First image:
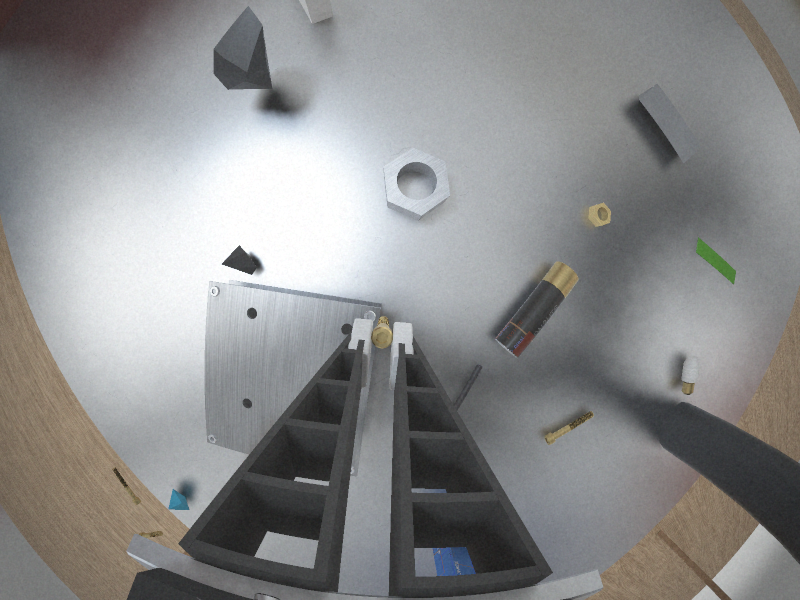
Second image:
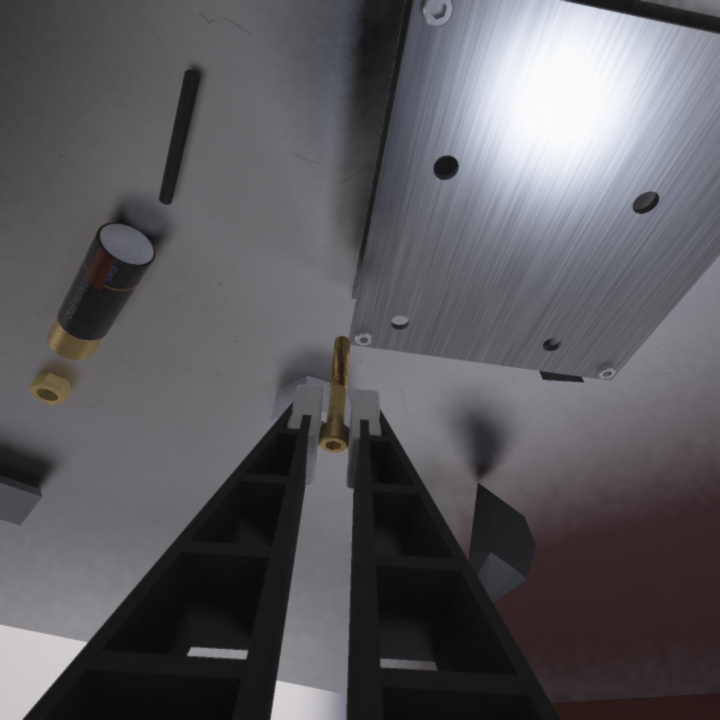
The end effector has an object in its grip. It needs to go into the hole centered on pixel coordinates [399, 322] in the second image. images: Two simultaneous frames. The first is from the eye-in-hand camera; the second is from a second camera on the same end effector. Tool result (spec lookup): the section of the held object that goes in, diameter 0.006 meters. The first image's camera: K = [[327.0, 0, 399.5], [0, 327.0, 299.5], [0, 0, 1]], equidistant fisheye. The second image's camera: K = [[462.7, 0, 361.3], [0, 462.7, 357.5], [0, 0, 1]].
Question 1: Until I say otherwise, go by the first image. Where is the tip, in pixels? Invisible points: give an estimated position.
(383, 321)
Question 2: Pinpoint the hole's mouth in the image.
(347, 329)
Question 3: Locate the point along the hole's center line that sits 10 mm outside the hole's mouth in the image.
(344, 332)
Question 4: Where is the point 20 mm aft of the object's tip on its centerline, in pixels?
(382, 327)
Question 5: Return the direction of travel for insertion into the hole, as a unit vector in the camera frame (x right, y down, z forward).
[-0.04, -0.08, 1.00]
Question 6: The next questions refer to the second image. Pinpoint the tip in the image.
(342, 341)
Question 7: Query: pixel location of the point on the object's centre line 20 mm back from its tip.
(338, 382)
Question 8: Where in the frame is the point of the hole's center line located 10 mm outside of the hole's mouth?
(400, 341)
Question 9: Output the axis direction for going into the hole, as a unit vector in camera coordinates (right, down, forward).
[0.04, -0.73, 0.68]
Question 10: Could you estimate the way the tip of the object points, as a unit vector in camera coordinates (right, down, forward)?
[0.03, -0.73, 0.68]
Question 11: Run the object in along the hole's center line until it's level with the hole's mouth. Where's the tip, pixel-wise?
(343, 331)
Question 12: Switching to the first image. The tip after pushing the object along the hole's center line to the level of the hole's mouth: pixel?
(383, 320)
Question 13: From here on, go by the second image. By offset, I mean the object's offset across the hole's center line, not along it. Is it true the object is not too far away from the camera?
No
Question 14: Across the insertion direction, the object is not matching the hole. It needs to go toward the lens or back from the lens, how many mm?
Toward the lens, 5.7 mm.
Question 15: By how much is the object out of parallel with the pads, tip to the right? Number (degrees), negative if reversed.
0
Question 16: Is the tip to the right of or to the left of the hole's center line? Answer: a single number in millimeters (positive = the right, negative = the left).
-21.0
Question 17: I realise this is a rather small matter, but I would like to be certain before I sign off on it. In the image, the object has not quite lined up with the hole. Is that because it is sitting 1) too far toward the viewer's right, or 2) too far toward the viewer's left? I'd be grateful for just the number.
2
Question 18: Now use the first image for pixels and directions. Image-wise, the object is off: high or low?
High
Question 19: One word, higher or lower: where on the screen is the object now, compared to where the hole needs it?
higher
